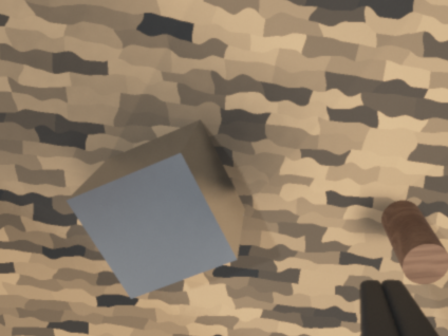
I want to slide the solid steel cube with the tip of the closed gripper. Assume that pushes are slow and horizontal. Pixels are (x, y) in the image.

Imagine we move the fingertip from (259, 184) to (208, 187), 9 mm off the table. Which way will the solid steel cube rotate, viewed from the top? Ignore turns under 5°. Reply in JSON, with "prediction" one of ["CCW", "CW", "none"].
{"prediction": "none"}

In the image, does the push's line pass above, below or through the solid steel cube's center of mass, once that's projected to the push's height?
Through it
